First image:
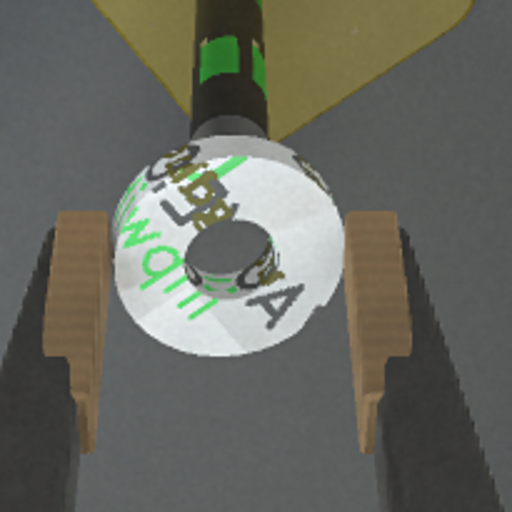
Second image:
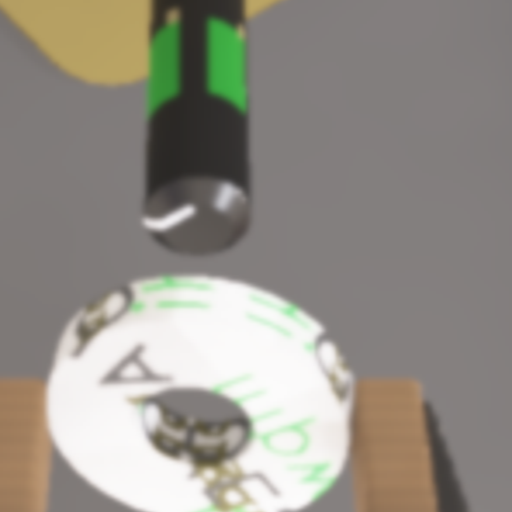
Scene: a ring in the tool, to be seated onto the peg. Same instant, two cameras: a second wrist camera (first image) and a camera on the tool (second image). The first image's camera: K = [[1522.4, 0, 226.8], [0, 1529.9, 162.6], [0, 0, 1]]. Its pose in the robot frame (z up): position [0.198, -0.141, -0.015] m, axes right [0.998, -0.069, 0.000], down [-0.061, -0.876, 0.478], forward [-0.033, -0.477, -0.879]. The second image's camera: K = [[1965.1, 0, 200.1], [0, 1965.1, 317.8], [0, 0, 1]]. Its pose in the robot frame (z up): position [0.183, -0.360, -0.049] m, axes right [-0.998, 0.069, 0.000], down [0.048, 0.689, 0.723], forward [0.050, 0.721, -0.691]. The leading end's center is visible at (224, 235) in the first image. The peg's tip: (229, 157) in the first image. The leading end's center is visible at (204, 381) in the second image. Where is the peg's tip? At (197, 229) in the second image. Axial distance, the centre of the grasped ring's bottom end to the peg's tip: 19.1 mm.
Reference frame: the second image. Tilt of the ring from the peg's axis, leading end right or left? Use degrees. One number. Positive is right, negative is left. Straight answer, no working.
8
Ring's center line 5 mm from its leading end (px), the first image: (230, 258)
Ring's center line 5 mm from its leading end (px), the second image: (196, 424)
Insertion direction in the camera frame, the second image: [0.00, -0.72, 0.69]
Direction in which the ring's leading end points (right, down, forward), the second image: [0.14, -0.71, 0.69]
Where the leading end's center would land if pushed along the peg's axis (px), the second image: (204, 231)
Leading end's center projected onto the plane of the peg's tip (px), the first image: (224, 156)
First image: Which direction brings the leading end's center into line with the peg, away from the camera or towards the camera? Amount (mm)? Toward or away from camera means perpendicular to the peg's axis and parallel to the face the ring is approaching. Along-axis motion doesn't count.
Away, 0.2 mm
